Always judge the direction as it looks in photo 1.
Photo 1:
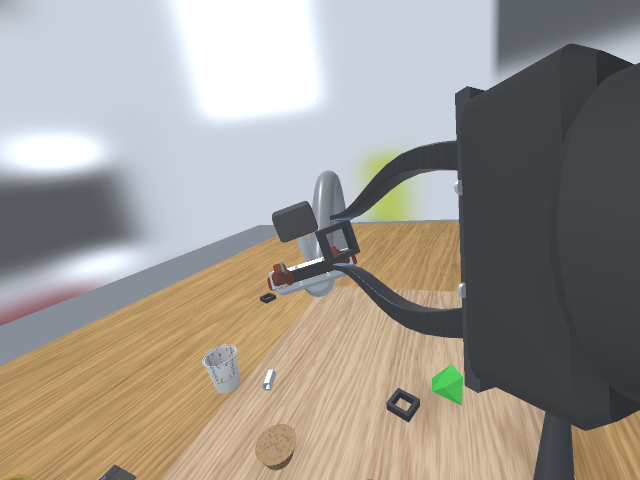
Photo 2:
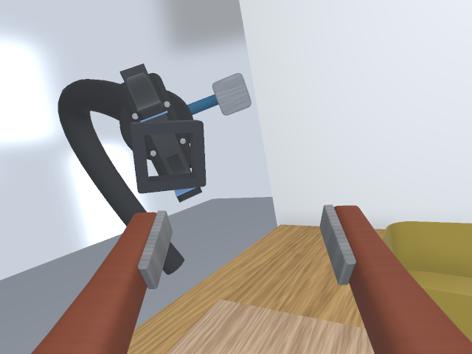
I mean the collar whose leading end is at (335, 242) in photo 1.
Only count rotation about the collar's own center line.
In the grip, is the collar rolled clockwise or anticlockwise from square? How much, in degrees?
19 degrees anticlockwise
